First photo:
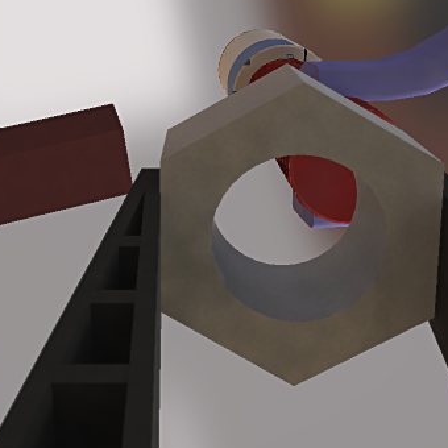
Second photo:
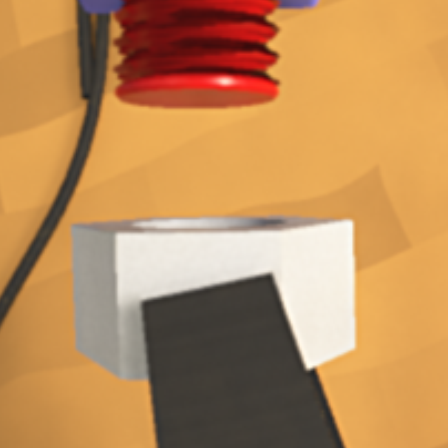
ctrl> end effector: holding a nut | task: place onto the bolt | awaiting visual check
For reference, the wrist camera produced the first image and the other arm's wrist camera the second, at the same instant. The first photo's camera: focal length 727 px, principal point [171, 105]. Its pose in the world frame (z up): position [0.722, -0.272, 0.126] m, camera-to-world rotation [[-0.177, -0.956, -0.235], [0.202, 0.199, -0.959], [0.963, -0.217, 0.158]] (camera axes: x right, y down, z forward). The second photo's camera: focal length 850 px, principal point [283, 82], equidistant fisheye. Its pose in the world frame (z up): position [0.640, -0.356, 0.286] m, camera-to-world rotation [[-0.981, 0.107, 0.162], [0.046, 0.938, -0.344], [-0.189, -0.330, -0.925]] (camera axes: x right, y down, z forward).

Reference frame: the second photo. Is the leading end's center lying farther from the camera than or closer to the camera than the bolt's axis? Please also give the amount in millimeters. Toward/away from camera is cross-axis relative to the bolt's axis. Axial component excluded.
Farther, 15.3 mm
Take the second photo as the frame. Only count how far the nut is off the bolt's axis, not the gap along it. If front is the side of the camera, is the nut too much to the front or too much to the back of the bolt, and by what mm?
Too much to the back, 15.3 mm.
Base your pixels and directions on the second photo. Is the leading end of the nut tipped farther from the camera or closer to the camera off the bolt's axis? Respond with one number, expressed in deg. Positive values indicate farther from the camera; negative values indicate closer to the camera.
-3
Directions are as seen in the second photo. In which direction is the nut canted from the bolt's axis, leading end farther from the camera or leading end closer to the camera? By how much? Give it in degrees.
Closer, 3°
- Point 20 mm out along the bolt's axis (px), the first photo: [380, 198]
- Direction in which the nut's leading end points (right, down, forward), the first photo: [0.04, -0.18, 0.98]
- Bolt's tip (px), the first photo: [350, 167]
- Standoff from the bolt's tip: 17.4 mm
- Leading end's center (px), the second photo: [209, 223]
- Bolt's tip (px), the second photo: [196, 99]
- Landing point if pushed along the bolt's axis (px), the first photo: [269, 168]
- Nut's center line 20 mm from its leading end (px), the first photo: [298, 239]
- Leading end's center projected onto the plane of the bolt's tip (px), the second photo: [208, 112]
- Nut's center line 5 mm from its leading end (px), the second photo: [210, 254]
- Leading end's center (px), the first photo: [283, 195]
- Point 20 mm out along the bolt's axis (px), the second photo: [198, 243]
